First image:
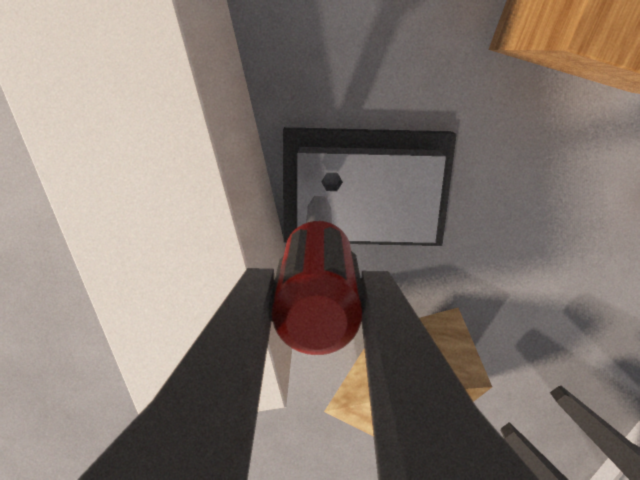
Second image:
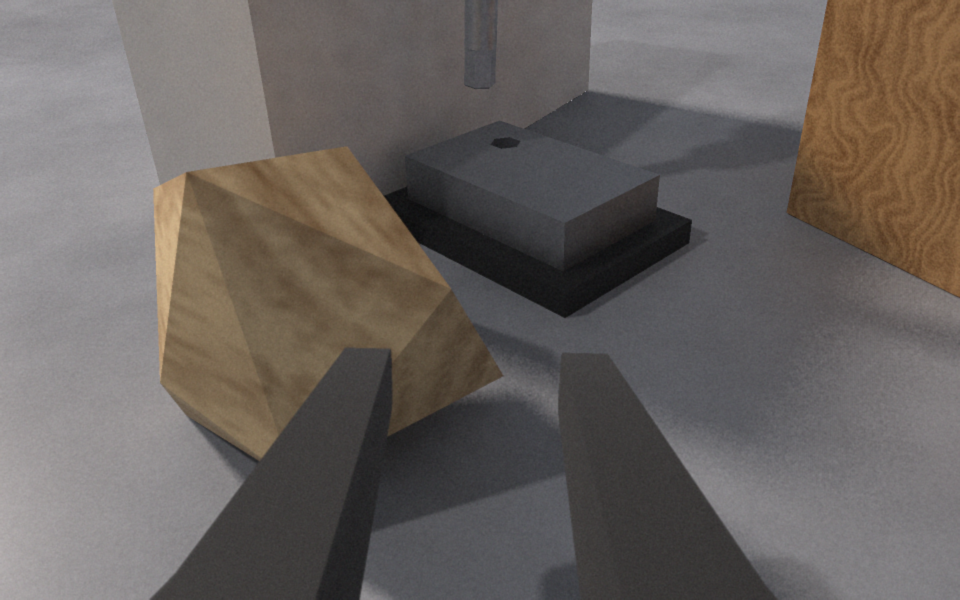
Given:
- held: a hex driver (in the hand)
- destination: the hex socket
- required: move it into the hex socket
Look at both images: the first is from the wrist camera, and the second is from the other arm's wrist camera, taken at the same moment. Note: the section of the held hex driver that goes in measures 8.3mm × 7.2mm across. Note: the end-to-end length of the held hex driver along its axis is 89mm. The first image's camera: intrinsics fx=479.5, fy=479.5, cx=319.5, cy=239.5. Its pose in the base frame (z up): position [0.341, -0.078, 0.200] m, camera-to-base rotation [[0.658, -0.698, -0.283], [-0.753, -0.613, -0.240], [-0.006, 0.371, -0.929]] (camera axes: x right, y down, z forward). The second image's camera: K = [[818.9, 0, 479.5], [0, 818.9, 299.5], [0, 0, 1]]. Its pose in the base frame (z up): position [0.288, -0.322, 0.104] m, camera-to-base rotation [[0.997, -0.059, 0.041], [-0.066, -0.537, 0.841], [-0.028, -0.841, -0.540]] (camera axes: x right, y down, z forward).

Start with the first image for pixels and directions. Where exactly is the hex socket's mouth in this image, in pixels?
(332, 182)
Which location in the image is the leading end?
(319, 205)
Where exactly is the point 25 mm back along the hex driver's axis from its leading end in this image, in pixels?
(318, 225)
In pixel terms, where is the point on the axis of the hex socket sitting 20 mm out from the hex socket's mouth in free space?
(333, 196)
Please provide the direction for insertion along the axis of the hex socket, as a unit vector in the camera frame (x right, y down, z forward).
[0.01, -0.37, 0.93]
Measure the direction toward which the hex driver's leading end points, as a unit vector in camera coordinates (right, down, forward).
[0.00, -0.31, 0.95]
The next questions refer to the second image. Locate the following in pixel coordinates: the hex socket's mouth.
(505, 142)
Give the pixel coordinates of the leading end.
(479, 85)
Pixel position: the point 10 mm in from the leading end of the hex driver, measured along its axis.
(480, 46)
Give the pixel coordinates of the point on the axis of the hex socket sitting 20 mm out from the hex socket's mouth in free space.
(504, 69)
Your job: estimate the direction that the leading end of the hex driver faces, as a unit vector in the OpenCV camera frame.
[-0.02, 0.86, 0.50]
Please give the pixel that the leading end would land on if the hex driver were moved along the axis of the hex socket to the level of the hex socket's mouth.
(481, 143)
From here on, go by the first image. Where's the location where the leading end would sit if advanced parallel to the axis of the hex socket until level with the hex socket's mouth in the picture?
(319, 193)
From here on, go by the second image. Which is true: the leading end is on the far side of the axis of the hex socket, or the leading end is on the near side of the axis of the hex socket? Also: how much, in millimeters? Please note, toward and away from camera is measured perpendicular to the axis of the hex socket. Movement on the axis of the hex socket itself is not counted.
0 mm
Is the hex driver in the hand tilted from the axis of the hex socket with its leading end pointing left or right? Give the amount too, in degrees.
Left, 3°
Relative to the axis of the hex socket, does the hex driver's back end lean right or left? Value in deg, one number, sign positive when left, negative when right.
-3
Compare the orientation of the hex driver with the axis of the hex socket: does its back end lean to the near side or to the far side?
Far side
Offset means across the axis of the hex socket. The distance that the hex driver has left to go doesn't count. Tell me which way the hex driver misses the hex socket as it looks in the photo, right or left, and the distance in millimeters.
Left, 7 millimeters
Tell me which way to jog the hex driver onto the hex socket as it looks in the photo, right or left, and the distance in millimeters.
Right, 7 millimeters
